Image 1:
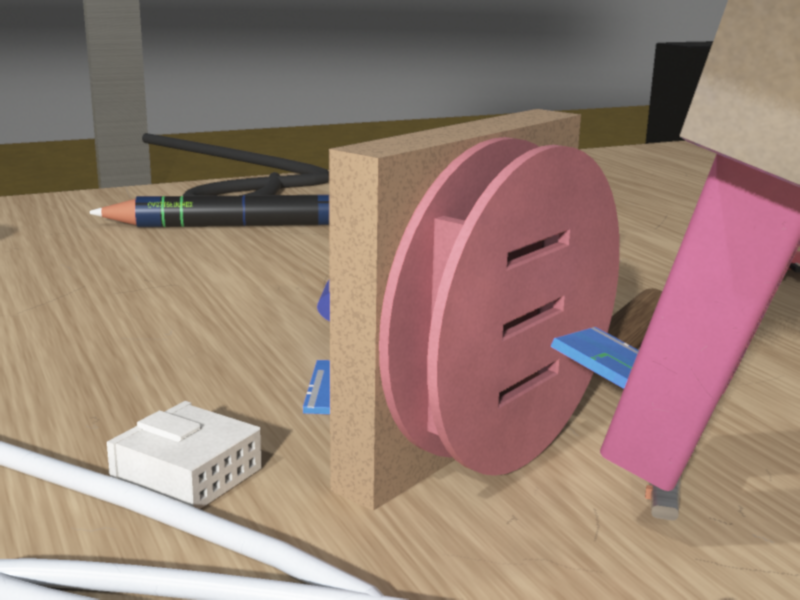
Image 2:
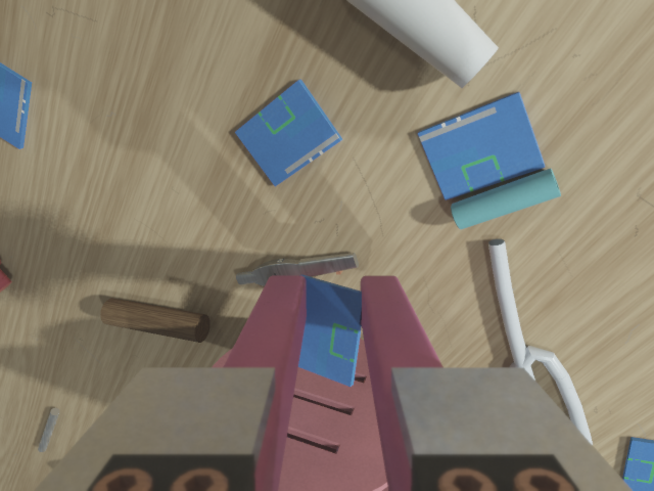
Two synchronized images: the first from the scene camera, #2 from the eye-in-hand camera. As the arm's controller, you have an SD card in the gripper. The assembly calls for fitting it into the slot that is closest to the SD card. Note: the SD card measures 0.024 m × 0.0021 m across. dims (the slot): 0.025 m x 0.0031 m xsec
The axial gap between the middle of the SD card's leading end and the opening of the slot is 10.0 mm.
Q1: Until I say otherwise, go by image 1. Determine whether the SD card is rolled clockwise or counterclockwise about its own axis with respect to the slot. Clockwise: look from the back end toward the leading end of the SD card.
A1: Clockwise
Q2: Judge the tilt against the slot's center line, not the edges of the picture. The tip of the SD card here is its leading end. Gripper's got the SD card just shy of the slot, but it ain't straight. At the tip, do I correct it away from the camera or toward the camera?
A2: Away
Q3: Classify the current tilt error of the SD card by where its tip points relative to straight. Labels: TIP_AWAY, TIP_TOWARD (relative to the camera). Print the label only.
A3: TIP_TOWARD
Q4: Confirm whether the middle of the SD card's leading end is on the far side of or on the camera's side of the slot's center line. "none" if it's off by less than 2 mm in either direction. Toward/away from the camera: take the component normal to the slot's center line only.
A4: none
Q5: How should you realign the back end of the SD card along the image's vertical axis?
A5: Tilt it up
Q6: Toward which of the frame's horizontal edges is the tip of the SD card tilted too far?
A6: Toward the top edge
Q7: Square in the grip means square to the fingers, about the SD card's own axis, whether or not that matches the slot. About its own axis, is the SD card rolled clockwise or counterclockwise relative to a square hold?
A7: Clockwise
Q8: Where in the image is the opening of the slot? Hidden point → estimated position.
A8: (534, 317)
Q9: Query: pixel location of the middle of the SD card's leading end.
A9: (573, 335)
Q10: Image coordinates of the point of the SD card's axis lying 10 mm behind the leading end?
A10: (612, 357)
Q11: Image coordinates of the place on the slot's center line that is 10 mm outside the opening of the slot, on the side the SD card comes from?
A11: (573, 328)
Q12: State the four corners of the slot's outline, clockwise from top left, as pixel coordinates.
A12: (504, 325), (563, 297), (562, 309), (503, 339)
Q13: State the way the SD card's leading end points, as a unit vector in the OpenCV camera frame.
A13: [-0.77, -0.46, 0.44]
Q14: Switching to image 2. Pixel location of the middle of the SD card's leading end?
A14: (320, 374)
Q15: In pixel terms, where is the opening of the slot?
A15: (317, 399)
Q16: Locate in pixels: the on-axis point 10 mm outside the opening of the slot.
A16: (319, 378)
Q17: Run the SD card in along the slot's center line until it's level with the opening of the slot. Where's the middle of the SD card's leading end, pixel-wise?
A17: (318, 395)
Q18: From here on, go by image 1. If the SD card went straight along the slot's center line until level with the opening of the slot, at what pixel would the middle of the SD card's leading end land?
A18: (534, 324)
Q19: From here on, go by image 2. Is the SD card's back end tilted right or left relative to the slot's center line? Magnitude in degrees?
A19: Right, 1°
